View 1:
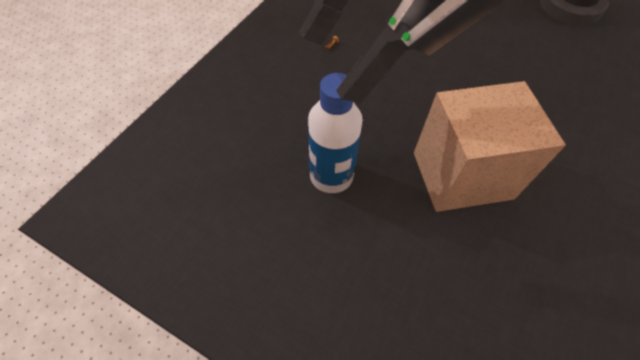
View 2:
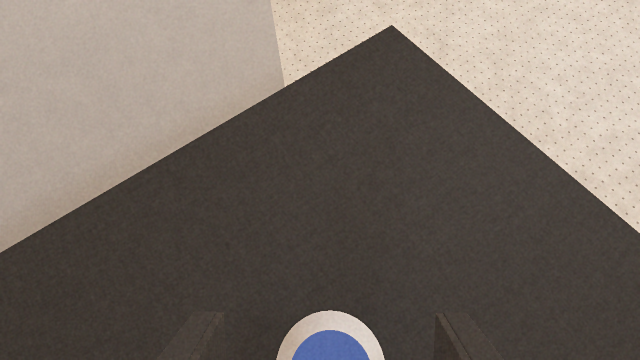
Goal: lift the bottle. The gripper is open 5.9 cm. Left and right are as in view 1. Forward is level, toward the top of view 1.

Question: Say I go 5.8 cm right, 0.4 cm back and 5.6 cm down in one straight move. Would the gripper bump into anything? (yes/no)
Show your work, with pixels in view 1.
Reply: Path of the gripper's tip: (328, 66) to (393, 120)
Height above the table: 15.7 cm to 10.0 cm
Nothing is in the way.
Answer: no
